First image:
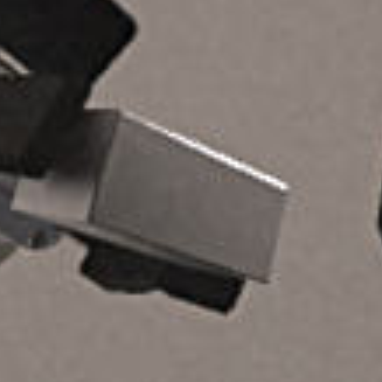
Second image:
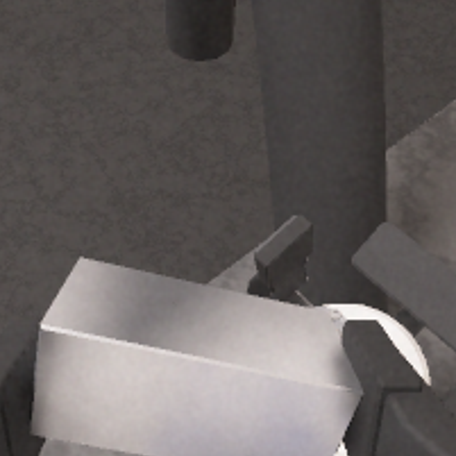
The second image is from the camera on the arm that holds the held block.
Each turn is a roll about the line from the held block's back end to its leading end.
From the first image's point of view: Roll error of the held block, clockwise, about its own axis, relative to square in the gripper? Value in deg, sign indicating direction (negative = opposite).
-13.5

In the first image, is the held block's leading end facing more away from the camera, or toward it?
toward
